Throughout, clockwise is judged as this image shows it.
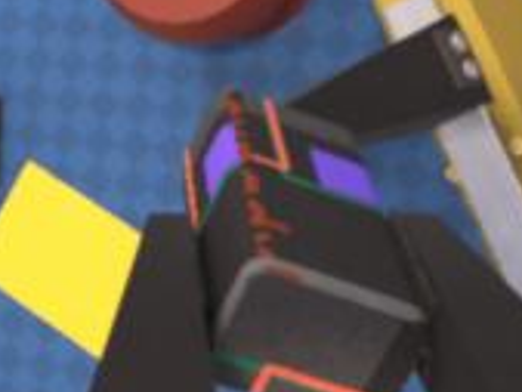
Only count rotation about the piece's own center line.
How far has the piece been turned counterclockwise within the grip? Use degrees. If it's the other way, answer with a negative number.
-21
